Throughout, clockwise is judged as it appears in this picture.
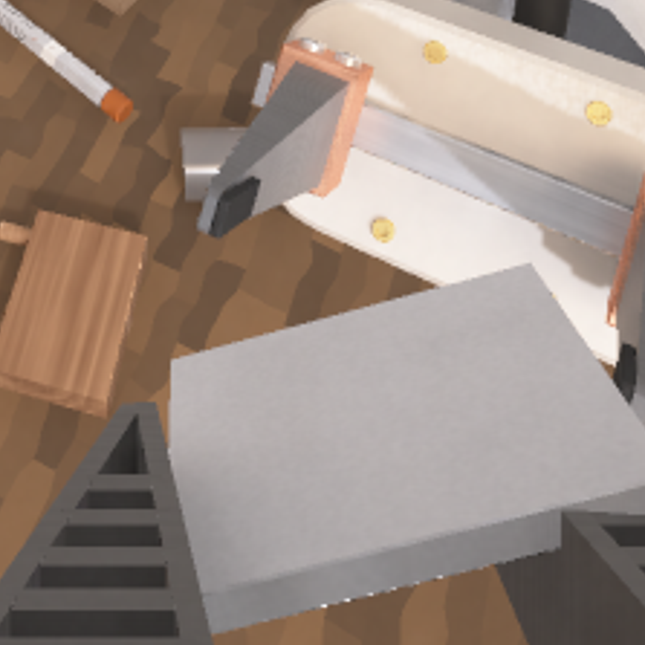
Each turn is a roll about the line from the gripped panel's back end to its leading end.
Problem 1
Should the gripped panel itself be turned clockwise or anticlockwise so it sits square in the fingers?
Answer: clockwise

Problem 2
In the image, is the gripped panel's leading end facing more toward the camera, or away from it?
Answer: away
